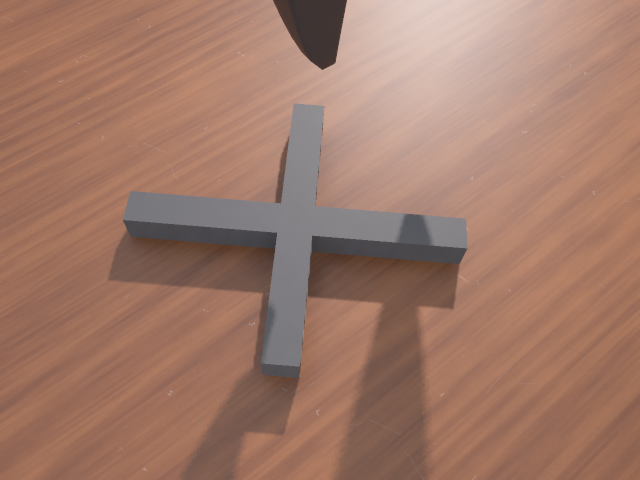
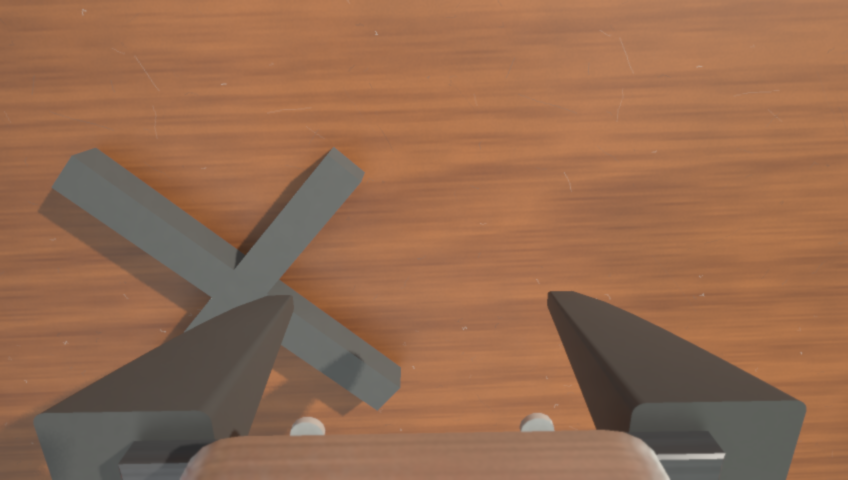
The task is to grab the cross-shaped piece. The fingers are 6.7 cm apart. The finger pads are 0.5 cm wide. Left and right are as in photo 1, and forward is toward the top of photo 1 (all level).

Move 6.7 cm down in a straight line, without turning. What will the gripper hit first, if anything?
The cross-shaped piece
